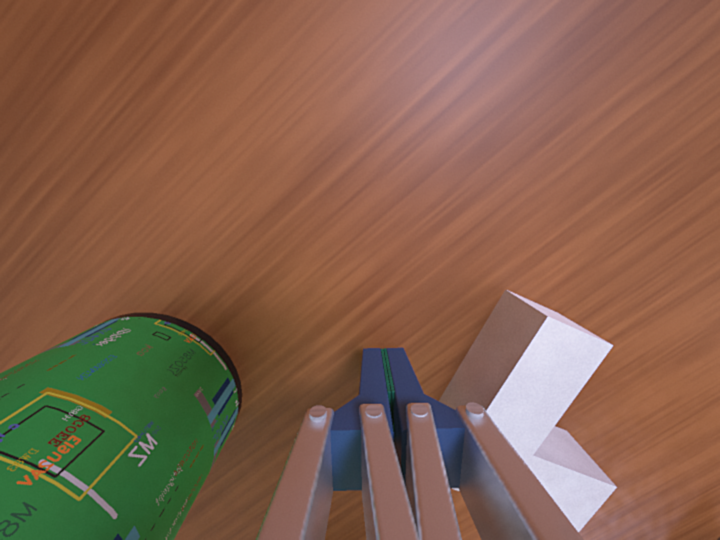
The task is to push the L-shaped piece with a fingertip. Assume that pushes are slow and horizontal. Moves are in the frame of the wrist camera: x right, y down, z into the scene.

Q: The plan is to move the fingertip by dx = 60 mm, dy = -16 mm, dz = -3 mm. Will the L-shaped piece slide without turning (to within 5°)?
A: No
